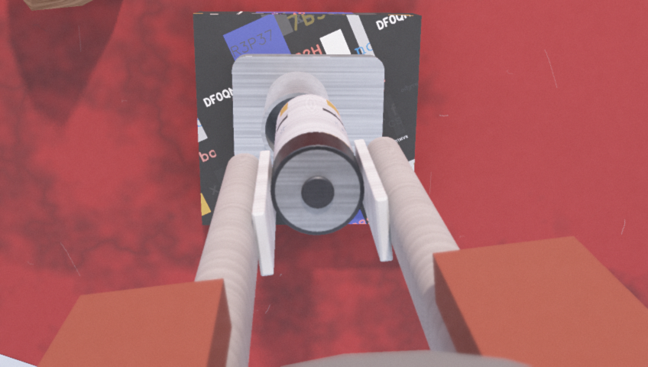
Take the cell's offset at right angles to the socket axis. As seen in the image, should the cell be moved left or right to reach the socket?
Left
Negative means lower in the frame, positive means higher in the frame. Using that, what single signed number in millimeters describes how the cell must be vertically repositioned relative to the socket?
-2 mm
